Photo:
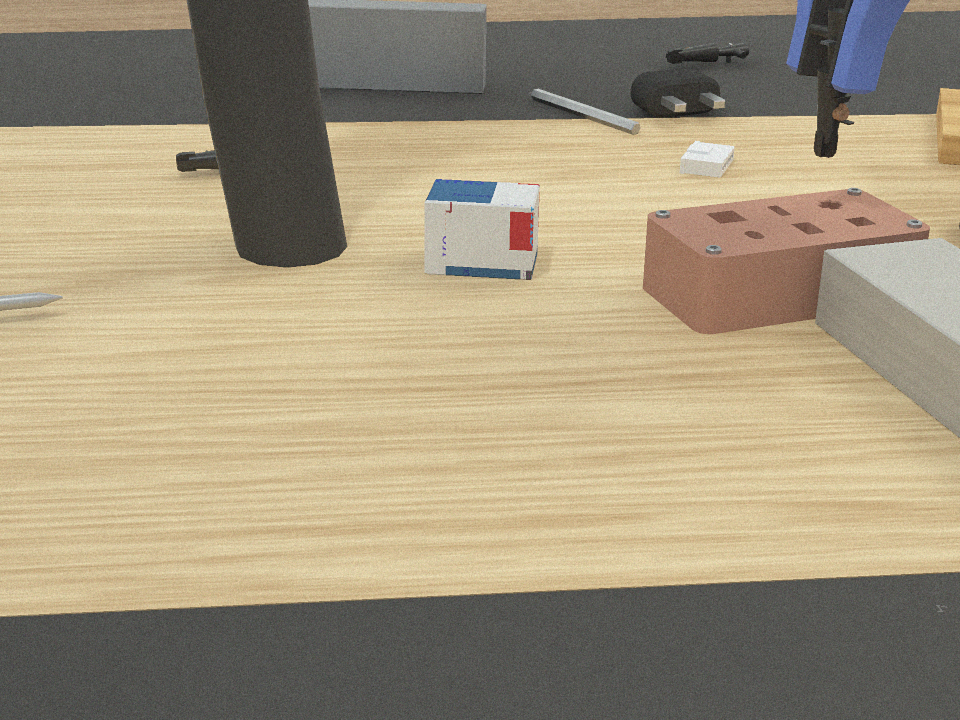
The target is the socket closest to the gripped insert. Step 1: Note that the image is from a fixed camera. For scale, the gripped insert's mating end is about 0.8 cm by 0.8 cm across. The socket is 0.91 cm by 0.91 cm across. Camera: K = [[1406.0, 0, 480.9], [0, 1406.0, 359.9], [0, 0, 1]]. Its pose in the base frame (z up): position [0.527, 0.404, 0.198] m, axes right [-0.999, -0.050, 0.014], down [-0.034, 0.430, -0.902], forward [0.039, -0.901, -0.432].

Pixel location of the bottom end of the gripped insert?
(824, 155)

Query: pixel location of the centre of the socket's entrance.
(830, 204)

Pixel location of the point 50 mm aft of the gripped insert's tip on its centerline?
(841, 15)

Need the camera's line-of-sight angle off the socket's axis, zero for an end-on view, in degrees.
72 degrees

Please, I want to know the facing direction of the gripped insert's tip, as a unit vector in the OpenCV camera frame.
[-0.01, 0.90, 0.43]

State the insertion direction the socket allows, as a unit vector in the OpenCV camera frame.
[-0.01, 0.90, 0.43]

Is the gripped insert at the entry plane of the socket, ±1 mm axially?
No

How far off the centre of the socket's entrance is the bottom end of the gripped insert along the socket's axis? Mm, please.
19.4 mm

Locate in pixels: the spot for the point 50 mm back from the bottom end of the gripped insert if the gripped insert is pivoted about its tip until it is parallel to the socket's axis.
(841, 15)

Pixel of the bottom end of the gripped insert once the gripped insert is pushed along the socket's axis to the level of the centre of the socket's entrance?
(817, 206)

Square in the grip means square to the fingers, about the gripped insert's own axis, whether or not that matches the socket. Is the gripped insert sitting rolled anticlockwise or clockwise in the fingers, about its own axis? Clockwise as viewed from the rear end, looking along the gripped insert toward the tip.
Anticlockwise

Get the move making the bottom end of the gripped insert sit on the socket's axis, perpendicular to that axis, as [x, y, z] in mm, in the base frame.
[-4.9, -2.5, 0.0]

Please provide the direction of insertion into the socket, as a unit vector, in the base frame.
[0.00, 0.00, -1.00]

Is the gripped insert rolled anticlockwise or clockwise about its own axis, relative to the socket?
Anticlockwise

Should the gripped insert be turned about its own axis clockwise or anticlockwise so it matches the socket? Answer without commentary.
Clockwise

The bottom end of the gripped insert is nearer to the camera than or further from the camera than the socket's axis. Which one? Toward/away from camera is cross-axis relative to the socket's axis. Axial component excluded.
Nearer

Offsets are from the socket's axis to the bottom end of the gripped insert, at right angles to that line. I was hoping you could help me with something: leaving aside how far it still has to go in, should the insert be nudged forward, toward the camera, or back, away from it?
back

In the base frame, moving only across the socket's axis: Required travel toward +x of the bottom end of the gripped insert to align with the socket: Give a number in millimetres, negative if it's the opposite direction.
-4.9

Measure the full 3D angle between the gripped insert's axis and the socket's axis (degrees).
0 degrees

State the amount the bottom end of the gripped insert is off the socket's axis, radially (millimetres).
5.5 mm
